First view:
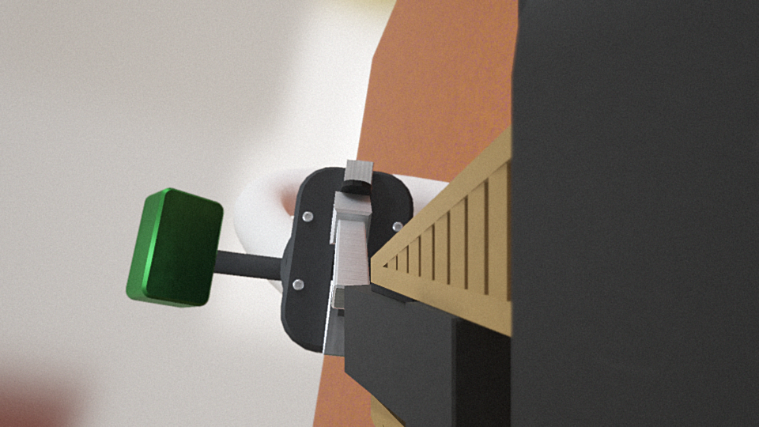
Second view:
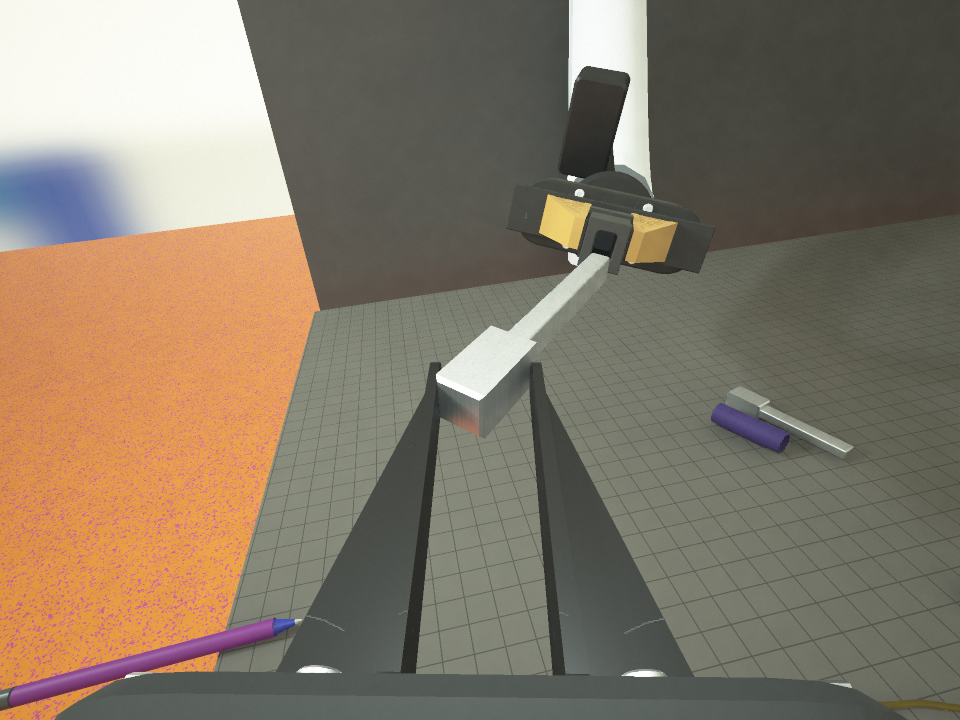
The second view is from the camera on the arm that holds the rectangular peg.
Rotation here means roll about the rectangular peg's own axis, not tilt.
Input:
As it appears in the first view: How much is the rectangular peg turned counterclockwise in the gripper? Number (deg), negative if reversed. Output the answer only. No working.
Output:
1
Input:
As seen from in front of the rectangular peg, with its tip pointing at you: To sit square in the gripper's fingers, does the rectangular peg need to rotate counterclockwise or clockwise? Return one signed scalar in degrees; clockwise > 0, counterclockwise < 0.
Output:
1
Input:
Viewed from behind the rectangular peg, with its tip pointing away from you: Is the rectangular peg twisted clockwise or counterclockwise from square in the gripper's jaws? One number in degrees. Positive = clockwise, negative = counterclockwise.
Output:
1
